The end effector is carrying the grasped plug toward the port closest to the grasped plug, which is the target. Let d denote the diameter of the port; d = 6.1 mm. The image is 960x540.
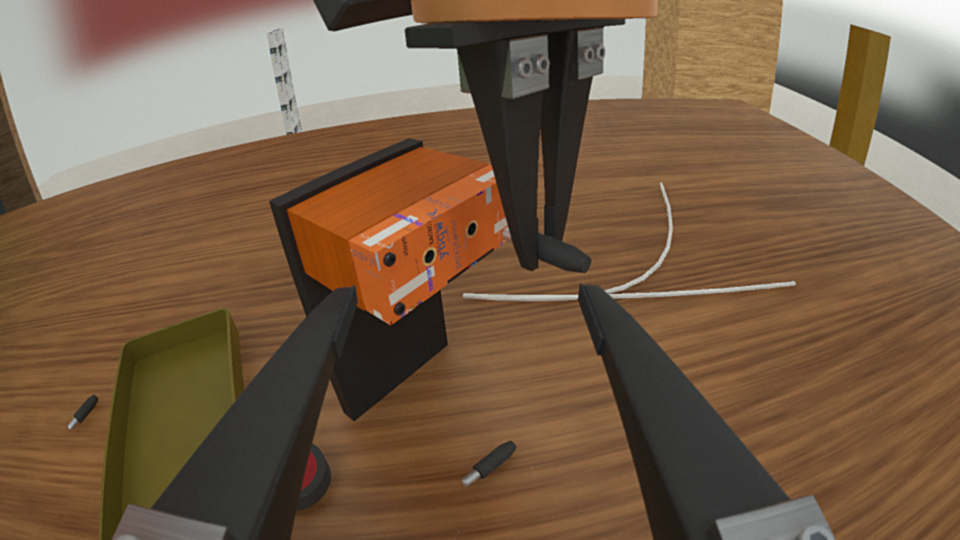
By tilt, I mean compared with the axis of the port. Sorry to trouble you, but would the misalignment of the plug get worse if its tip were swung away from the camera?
Yes
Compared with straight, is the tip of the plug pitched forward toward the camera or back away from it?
The tip is pitched back away from the camera.
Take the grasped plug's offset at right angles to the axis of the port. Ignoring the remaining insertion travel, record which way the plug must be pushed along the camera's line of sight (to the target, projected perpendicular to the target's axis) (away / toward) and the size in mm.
Away, 8.4 mm
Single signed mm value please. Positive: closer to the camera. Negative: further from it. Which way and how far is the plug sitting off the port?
8.4
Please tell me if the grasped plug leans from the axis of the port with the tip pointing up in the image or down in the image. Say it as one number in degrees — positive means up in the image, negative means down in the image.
+1
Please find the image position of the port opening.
x=471, y=229
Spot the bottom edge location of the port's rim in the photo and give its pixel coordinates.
x=469, y=235
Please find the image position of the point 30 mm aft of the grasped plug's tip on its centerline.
x=566, y=256
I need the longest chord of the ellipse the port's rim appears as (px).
14 px
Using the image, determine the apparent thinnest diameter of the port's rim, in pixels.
8 px
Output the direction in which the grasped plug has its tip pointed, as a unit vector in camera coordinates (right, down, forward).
[-0.72, -0.34, 0.60]
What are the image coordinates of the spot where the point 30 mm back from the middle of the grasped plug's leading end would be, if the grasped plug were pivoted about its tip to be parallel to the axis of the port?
x=568, y=256
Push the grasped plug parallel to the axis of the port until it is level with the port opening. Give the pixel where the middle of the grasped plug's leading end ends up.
x=463, y=218
